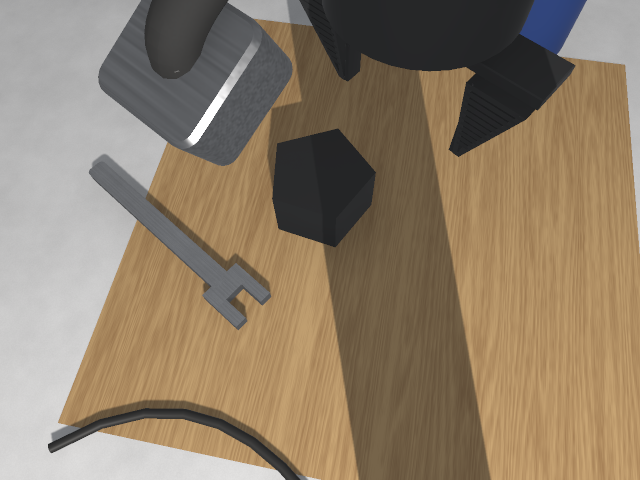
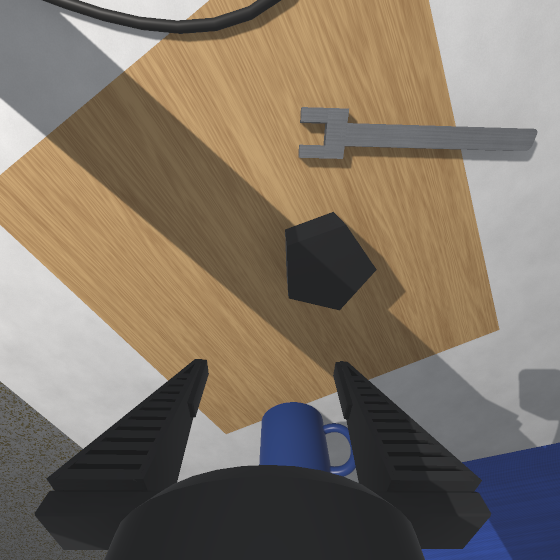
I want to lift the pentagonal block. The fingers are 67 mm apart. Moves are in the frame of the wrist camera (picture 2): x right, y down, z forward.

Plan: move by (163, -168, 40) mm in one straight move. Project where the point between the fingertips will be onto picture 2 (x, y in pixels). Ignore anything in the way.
(510, 102)

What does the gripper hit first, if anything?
Nothing
